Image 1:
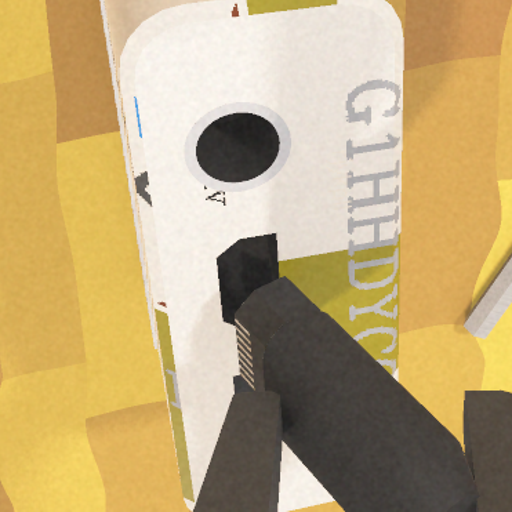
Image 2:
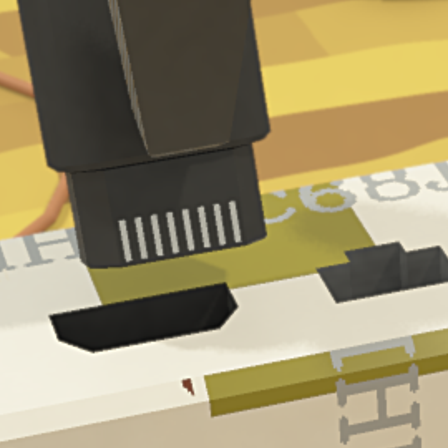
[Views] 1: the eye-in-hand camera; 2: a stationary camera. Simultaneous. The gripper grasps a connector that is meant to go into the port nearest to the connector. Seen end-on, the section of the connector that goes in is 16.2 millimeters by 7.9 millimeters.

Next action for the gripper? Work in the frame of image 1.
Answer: Tilt the connector's rear end 21 degrees left and 3 degrees closer to the camera, pivoting on its leading end. Move the connector 3 mm closer to the camera. Then guide it straight in.
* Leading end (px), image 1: (261, 331)
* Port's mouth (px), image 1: (249, 285)
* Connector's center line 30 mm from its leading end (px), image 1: (399, 476)
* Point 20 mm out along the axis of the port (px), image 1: (278, 390)
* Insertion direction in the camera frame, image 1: [-0.27, -0.57, 0.77]
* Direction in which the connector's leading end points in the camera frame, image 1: [-0.61, -0.48, 0.63]
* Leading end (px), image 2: (177, 253)
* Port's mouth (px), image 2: (147, 319)
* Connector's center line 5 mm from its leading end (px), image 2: (167, 196)
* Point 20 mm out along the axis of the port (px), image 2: (121, 112)
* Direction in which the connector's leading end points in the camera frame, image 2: [0.14, 0.96, 0.26]
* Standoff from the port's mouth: 6 mm
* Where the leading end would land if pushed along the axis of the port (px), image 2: (183, 310)
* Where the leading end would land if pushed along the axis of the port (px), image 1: (253, 303)
